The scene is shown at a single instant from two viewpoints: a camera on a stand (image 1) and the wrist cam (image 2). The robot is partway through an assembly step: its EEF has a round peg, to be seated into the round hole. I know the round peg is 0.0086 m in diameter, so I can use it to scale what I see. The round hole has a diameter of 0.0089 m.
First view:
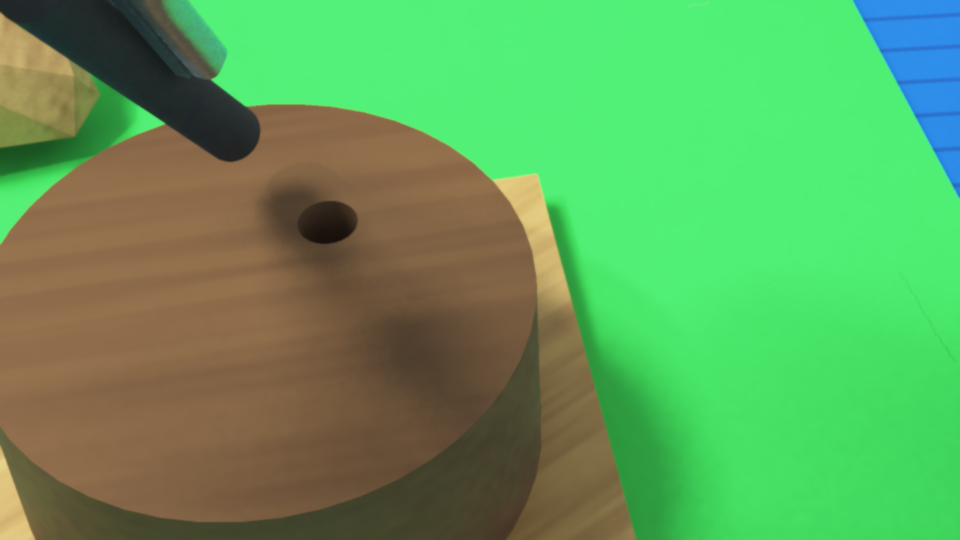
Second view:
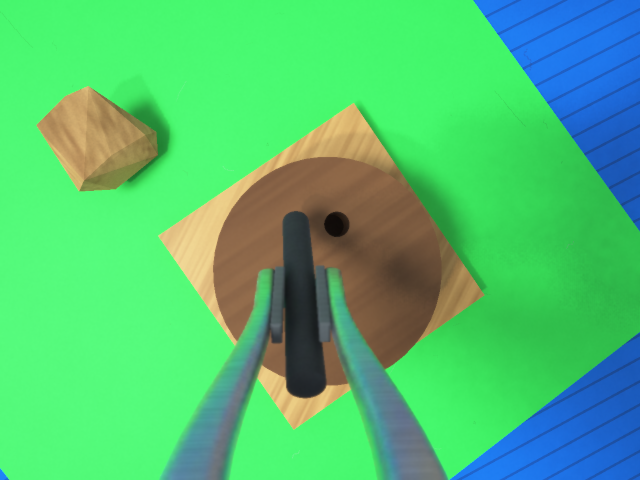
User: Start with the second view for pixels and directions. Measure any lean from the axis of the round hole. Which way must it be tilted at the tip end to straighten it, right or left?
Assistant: right

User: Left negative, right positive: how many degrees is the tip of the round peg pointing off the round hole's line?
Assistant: -2°

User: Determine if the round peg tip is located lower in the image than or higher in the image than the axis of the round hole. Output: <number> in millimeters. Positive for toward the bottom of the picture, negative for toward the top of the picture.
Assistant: -0.2

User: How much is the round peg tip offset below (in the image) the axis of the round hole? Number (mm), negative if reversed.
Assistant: -0.2

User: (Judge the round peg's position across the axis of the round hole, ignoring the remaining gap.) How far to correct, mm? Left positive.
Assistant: -14.3 mm

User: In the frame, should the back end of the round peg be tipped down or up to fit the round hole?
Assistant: up

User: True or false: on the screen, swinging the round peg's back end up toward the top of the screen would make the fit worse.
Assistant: False
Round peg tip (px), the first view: (232, 133)
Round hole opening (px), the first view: (327, 222)
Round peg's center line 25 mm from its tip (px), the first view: (165, 85)
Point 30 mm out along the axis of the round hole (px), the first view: (305, 66)
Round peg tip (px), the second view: (295, 222)
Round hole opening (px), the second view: (336, 224)
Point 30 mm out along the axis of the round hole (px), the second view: (345, 221)
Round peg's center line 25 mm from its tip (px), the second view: (298, 269)
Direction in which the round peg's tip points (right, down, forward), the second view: [-0.08, -0.55, 0.83]
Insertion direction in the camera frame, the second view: [-0.04, 0.00, 1.00]
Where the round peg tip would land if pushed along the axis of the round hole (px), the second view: (296, 223)
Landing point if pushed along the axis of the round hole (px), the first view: (243, 195)

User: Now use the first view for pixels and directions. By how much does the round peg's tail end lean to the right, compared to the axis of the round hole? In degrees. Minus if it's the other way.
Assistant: -17

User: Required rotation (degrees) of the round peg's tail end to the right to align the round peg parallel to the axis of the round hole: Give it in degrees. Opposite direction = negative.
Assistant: 17
